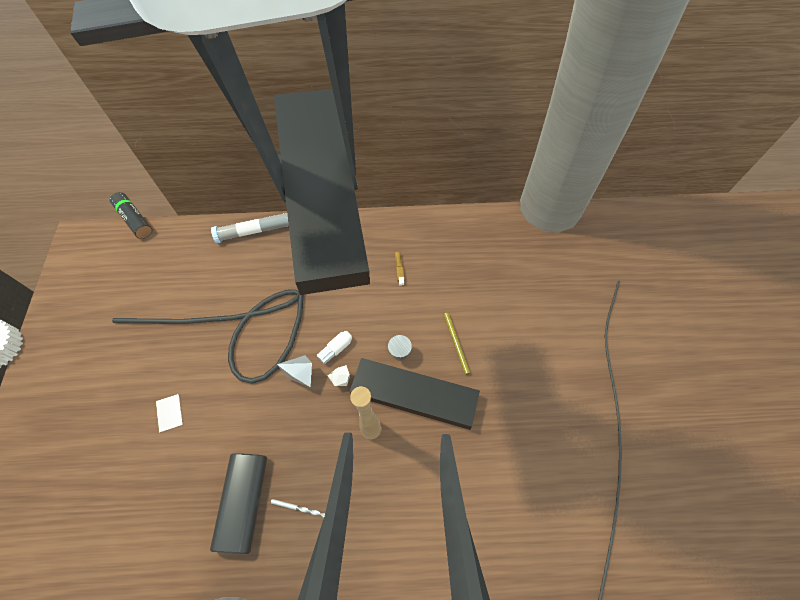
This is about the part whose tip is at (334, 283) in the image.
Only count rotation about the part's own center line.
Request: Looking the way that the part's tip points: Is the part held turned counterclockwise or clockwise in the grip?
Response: Counterclockwise
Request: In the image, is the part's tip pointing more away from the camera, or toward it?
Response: Toward
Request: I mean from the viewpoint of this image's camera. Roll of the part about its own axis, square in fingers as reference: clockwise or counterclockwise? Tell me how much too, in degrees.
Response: Clockwise, 4 deg
